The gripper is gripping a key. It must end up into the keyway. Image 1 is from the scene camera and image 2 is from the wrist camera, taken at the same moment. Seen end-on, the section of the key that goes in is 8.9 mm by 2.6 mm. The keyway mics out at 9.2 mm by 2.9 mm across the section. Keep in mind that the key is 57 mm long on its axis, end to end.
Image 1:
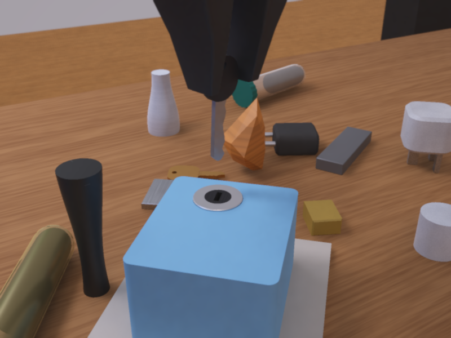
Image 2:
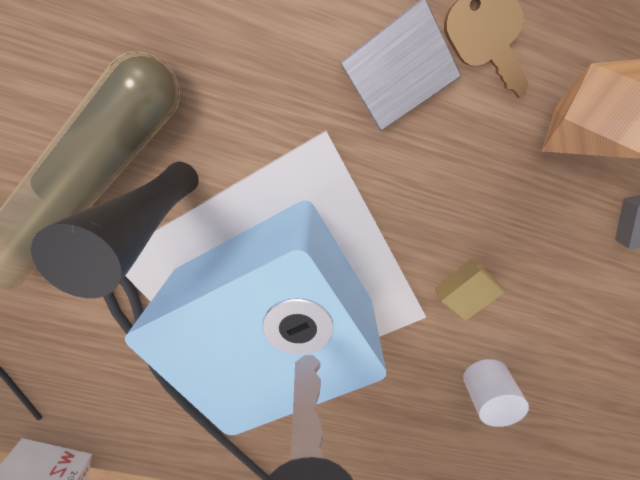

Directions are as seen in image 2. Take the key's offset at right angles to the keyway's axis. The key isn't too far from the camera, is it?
No, it isn't.
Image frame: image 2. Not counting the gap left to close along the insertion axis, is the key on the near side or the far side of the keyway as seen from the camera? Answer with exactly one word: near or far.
near
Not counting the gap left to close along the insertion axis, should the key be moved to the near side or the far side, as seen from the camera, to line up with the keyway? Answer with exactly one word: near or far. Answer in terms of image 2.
far
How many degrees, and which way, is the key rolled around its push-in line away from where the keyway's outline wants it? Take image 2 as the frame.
29.9° clockwise.
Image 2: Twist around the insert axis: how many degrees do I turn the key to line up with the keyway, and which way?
29.9°, counterclockwise
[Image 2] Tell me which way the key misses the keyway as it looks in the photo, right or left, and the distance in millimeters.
Right, 4.7 millimeters
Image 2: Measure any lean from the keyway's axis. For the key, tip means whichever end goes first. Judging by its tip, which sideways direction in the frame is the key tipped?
Left
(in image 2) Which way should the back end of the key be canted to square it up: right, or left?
It should be canted left.
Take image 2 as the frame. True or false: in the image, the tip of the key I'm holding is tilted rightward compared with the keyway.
False
